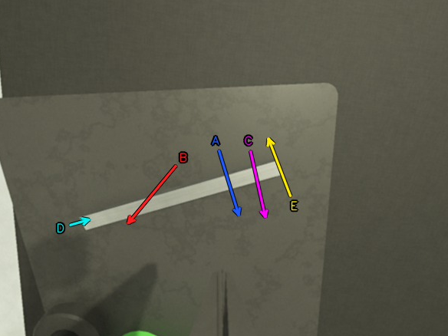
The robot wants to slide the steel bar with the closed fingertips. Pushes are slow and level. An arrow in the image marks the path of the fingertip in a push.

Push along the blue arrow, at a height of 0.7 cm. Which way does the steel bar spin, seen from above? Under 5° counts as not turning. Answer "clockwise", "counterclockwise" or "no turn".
clockwise
